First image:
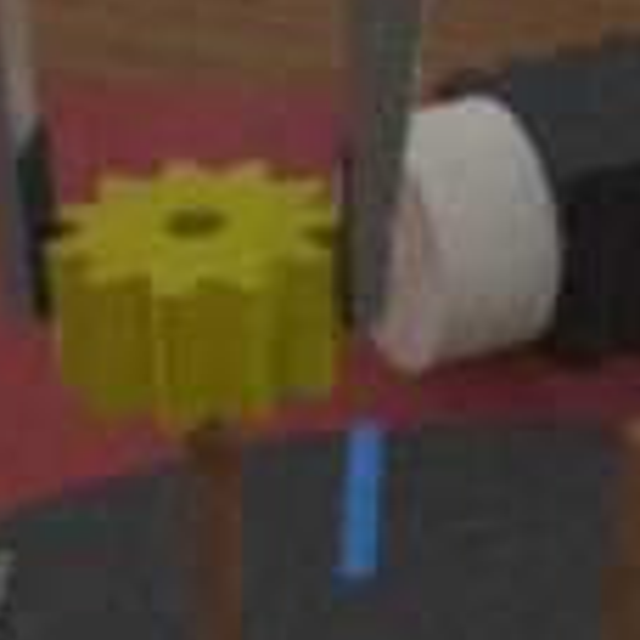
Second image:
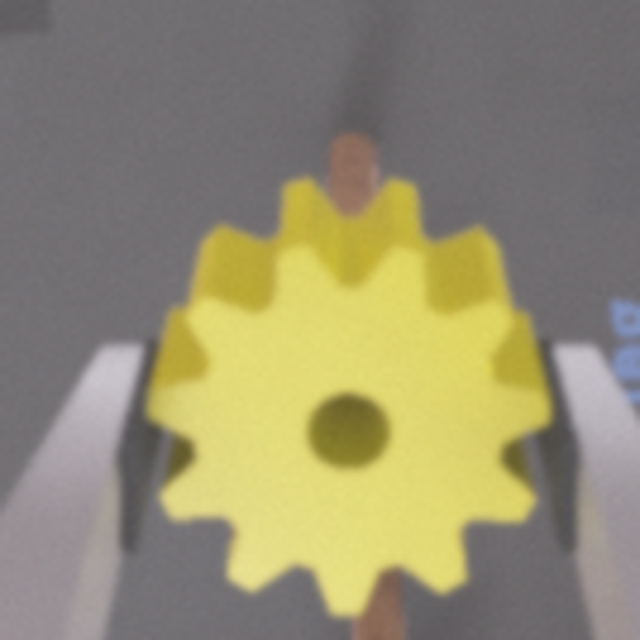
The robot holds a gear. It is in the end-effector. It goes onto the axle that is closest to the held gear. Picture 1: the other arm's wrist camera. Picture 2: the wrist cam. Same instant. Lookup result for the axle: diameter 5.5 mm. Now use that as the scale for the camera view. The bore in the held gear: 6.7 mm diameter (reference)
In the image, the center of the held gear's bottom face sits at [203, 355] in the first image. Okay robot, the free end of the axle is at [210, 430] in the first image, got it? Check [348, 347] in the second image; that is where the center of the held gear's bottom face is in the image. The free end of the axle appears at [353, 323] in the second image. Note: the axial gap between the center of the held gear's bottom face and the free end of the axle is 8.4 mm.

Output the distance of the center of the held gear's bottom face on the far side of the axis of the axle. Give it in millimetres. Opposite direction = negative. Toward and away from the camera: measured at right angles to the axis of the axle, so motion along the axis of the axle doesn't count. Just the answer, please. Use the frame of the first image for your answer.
1.5

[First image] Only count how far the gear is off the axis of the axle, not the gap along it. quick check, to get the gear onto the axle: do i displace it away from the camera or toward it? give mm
toward the camera, 1.5 mm
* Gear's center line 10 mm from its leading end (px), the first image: [198, 272]
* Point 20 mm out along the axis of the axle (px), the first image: [199, 265]
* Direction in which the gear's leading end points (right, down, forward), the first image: [0.07, 0.82, 0.57]
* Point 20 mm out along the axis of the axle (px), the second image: [353, 425]
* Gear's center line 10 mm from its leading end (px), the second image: [348, 399]
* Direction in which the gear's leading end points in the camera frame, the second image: [0.00, -0.22, 0.98]
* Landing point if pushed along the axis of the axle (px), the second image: [348, 308]
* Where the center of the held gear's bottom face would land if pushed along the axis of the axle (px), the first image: [208, 423]
